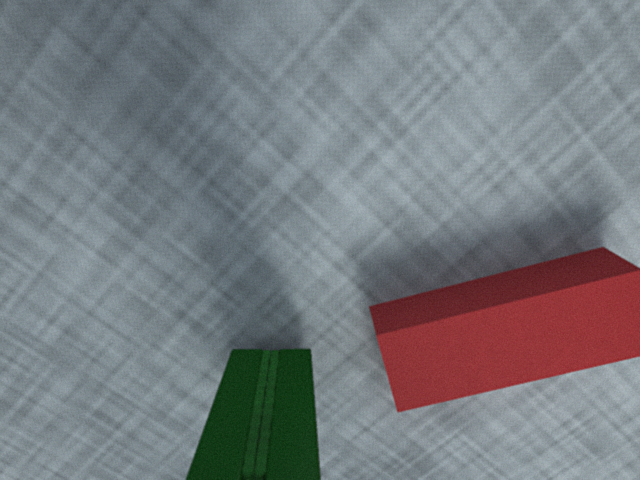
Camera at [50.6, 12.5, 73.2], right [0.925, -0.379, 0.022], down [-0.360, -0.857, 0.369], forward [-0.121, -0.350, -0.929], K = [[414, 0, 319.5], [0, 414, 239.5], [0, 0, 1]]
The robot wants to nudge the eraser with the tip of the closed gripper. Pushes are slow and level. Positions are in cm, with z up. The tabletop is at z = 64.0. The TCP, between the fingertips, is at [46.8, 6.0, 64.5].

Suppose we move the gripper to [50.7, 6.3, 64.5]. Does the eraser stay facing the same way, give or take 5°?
No.

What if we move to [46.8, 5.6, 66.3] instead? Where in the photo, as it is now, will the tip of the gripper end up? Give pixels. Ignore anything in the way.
[274, 452]

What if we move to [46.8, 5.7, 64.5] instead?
[279, 391]
